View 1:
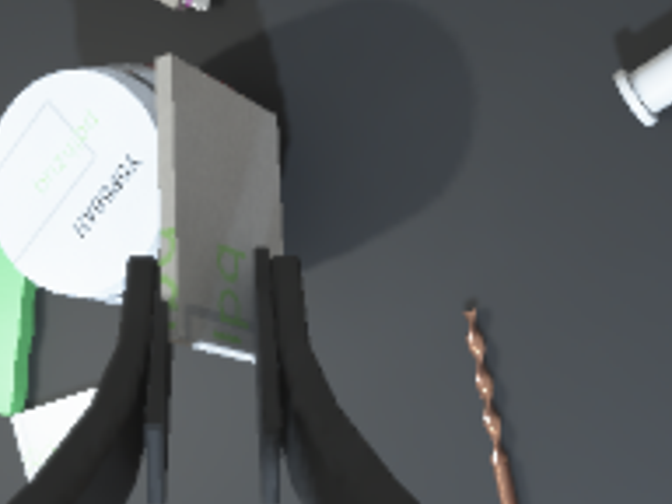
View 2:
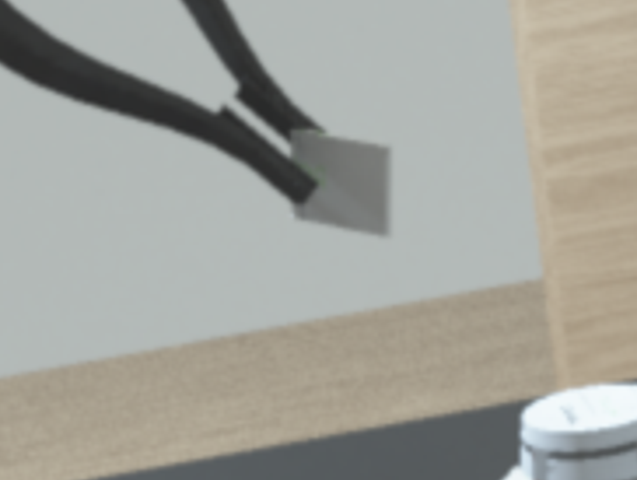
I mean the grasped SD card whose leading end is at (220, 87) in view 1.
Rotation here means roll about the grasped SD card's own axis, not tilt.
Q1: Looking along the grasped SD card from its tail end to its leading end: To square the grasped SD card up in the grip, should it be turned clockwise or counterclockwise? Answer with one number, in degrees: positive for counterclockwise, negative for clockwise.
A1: -31.9

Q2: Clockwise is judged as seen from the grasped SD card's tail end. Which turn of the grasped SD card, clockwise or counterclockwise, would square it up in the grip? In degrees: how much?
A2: clockwise, 31.9°

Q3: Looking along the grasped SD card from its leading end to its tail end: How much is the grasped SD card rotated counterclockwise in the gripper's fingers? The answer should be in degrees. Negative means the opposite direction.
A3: -31.9

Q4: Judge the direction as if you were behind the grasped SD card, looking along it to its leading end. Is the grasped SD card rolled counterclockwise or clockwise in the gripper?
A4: counterclockwise
